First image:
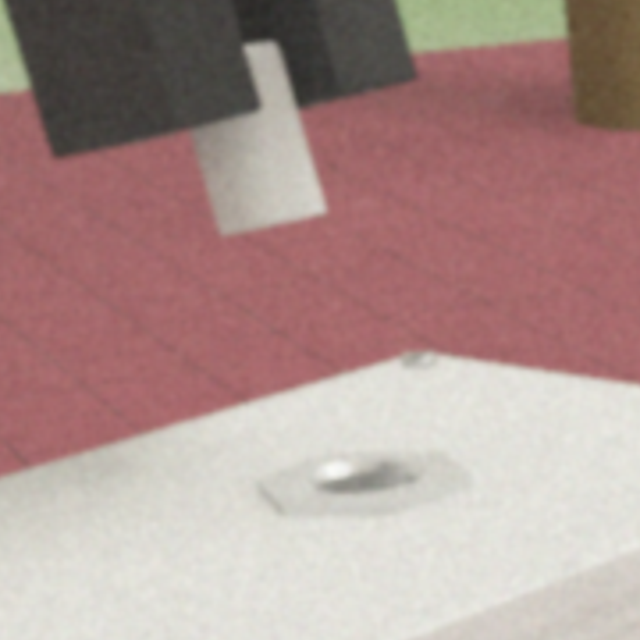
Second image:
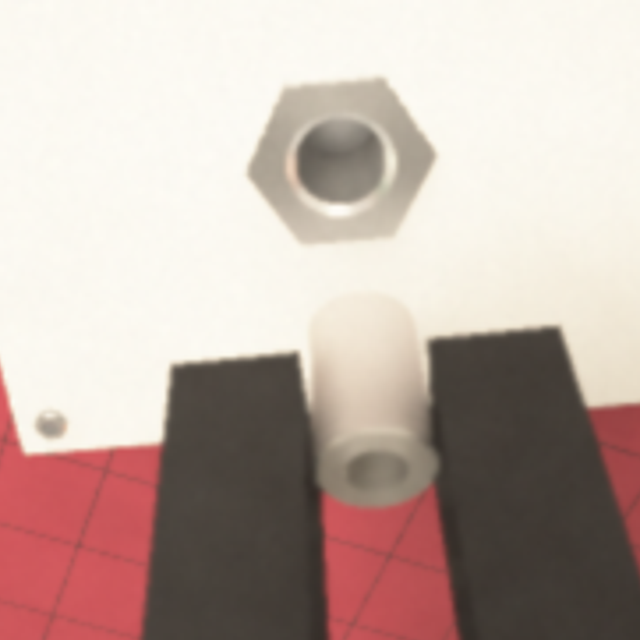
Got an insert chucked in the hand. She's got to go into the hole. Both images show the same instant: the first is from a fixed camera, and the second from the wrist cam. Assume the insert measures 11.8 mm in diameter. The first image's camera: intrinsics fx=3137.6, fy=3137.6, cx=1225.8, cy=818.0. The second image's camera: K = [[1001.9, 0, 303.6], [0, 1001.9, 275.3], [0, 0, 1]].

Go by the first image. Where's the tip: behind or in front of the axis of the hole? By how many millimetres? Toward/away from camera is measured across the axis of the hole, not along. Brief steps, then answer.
The first image: tip at (273, 223), hole at (364, 476)
The second image: tip at (361, 331), hole at (341, 165)
Let g be the gap along the axis, d the offset away from the first image's camera, and s the offset to the right in the first image
s ≈ -6.4 mm
In the first image it looks 29.2 mm out along the axis: 0.97 g + 0.26 d = 29.2
In the second image it looks 0.2 mm across the axis (right is positive): -0.69 d - 0.72 s = 0.2
Solving: g = 28.4 mm, d = 6.4 mm
Final answer: 6.4 mm behind

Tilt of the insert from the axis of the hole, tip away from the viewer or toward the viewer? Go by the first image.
Toward

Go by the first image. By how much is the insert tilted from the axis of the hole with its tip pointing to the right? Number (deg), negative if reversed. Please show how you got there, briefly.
Tip at (273, 223)
10 mm back along its center line: (247, 136)
If it were straight, that would be at (262, 135)
The difference has a component of 15.0 px to the left
At about 9.26 px/mm, that's 15.0 / 9.26 = 1.6 mm
Its tail end leans asin(1.6 / 10) = 9° that way, so its tip points to the right
Final answer: 9
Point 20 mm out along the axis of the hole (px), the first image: (342, 305)
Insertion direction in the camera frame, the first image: [0.02, 0.93, 0.38]
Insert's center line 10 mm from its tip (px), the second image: (368, 399)
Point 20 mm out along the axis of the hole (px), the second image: (347, 225)
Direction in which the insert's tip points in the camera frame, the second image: [-0.03, -0.64, 0.76]
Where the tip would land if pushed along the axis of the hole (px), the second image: (349, 227)
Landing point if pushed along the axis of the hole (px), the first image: (305, 467)
